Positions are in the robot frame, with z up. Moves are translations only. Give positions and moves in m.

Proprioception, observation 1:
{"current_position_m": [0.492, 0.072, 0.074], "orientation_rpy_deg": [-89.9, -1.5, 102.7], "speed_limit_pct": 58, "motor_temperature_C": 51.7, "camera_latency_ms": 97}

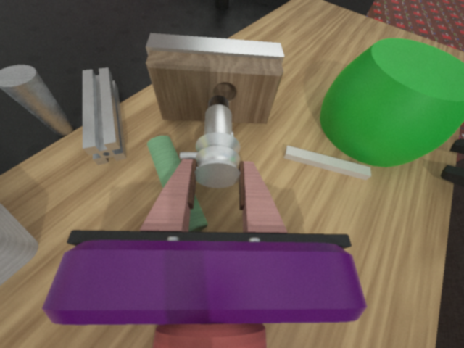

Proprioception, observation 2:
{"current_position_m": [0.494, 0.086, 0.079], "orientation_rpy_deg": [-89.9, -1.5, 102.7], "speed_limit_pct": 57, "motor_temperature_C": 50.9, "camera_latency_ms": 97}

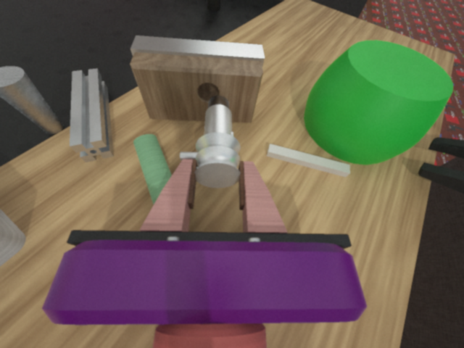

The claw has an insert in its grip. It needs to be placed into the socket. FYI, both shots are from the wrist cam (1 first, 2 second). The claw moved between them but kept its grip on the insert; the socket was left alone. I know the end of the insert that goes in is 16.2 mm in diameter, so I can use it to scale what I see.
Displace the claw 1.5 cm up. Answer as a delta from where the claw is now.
[0.000, 0.000, 0.015]
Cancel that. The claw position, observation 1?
[0.492, 0.072, 0.074]
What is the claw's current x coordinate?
0.494 m
